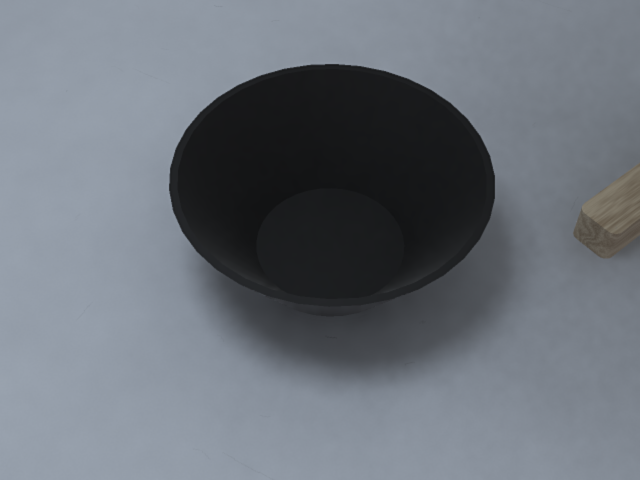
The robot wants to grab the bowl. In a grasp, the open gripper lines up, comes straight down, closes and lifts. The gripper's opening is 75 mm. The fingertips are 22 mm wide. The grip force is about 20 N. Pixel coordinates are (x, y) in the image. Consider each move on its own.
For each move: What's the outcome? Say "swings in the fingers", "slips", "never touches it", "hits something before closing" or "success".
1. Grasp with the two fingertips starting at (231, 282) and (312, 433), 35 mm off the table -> hits something before closing
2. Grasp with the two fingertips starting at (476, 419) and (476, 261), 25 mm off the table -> hits something before closing
